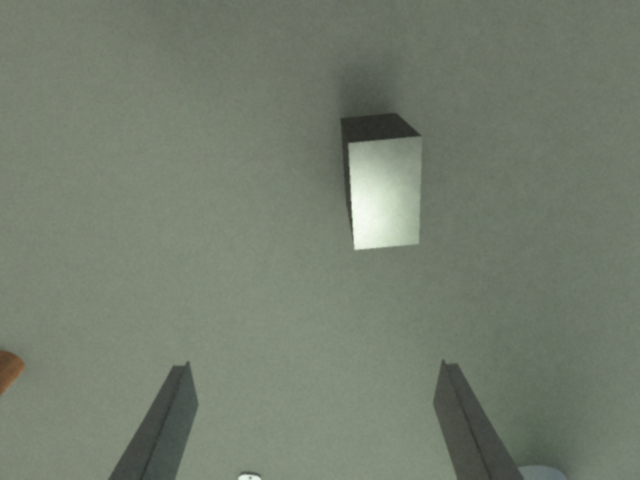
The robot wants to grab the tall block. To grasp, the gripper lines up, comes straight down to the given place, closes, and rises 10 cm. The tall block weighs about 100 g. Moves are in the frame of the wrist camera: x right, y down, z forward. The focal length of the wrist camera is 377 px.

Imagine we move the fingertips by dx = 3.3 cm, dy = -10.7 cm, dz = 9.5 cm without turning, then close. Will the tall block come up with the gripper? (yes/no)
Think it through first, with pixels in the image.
Open fingertips: [315, 116] and [444, 116]
Their height above the table: 2.5 cm
Way in: clear.
The fingers overlap it by 3.8 cm from their tips.
Width at the pads: 3.3 cm
Once gripped, the pads press on it head-on.
Weight: about 100 g
Center of mass: [376, 176], 2.7 cm horizontally from the middle of where it's gripped
The pads can hold that.
Answer: yes

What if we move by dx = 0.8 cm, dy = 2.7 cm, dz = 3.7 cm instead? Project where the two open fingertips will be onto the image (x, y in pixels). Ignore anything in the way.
[248, 418] and [428, 417]
